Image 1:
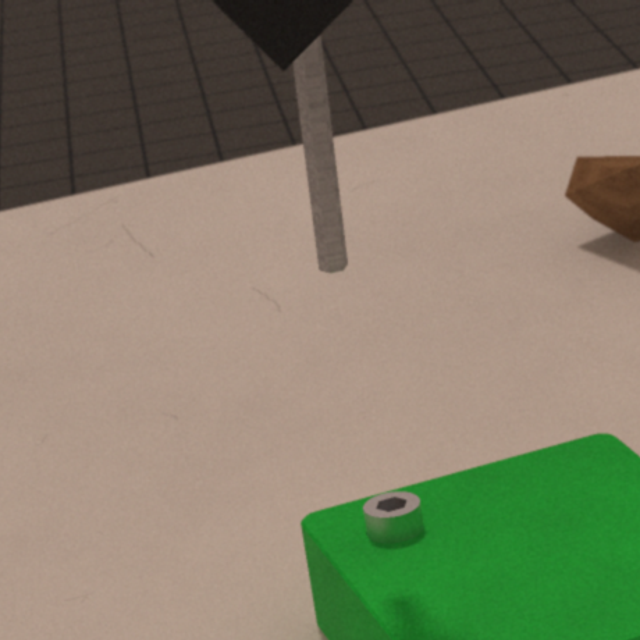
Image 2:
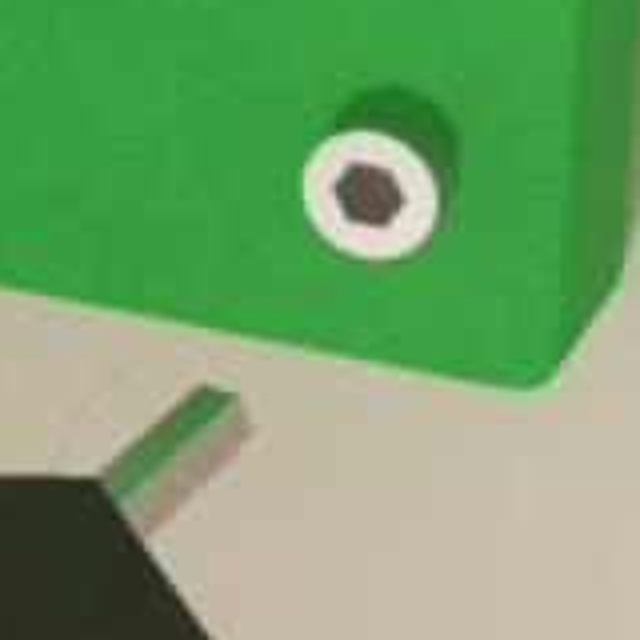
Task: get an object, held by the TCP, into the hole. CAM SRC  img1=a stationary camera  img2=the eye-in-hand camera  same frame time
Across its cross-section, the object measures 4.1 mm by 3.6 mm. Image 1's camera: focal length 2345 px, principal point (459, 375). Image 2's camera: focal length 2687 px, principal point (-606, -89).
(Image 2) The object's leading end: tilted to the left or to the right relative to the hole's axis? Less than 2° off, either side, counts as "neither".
neither

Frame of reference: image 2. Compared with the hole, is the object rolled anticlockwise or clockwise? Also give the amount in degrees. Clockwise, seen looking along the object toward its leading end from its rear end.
Clockwise, 4°
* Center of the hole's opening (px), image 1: (391, 504)
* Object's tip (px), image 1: (333, 268)
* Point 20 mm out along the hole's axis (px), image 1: (372, 375)
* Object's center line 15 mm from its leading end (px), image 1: (320, 163)
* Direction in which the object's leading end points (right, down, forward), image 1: [0.09, 0.91, 0.41]
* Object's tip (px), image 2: (217, 419)
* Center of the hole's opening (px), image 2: (368, 195)
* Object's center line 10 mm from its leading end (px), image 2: (143, 487)
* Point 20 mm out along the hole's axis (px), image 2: (262, 300)
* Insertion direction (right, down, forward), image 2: [0.58, -0.22, 0.78]
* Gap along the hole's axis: 36.7 mm
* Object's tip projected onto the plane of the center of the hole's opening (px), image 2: (423, 203)
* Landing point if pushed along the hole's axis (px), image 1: (370, 510)

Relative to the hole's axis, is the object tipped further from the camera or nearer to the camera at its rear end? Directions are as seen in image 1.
Nearer

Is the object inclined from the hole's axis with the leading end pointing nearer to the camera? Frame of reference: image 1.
No

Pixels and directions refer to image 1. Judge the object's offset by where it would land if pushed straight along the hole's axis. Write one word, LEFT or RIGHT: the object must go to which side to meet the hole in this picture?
RIGHT

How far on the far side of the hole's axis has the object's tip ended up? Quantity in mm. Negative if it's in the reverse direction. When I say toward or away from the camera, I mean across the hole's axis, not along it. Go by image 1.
-1.0

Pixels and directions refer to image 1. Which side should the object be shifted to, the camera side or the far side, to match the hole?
The far side, 1.0 mm.
